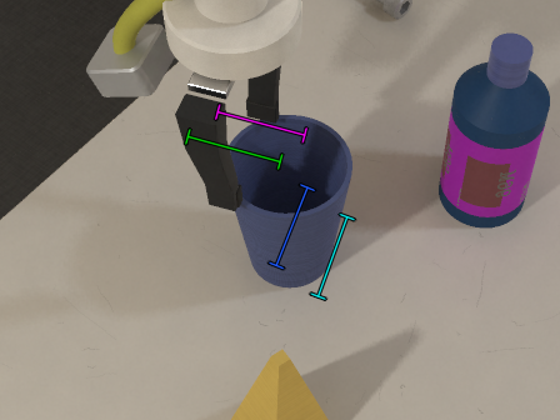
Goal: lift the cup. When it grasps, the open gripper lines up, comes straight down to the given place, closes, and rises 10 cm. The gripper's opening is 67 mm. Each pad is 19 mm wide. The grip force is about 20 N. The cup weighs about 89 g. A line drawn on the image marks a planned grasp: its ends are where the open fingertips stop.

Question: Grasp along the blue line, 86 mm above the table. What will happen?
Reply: It's held firmly, and lifts cleanly.
